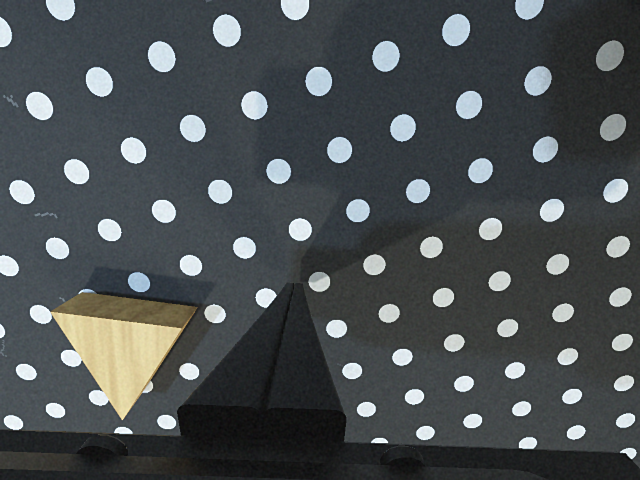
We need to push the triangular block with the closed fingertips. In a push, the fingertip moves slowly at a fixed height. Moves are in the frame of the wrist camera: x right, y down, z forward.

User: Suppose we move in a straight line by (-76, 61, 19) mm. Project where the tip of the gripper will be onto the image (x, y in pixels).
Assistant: (102, 442)

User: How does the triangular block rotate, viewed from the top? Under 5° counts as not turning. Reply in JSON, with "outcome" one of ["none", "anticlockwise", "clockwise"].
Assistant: {"outcome": "none"}
